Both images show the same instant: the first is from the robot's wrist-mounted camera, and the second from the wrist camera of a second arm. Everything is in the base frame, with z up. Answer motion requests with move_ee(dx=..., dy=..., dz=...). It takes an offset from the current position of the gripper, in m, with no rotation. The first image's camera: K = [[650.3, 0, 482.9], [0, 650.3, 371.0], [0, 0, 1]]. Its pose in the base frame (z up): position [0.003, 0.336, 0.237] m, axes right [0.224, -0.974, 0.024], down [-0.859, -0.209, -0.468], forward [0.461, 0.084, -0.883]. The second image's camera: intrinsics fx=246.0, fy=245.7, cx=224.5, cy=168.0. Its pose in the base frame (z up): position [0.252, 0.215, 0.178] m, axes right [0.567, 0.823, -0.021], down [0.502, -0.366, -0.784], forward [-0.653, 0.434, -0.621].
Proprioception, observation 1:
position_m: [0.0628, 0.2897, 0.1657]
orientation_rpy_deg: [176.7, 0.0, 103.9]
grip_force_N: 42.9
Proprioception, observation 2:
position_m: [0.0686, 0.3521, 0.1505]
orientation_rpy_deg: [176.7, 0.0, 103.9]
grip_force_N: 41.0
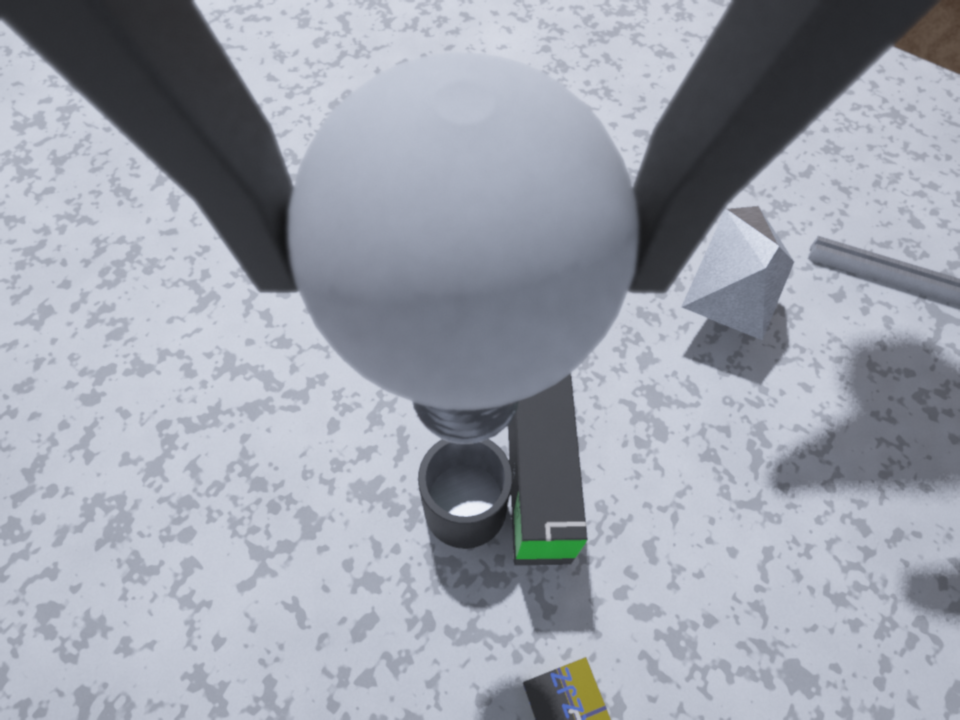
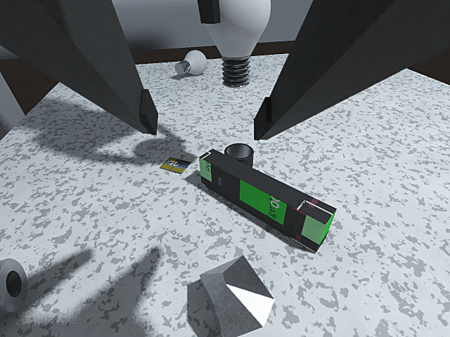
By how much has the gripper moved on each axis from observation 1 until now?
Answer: [0.0058, 0.0624, -0.0152]
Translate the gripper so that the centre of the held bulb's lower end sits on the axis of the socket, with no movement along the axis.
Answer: move_ee(dx=0.0047, dy=0.0012, dz=0.0000)
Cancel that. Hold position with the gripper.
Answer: move_ee(dx=0.0000, dy=0.0000, dz=0.0000)
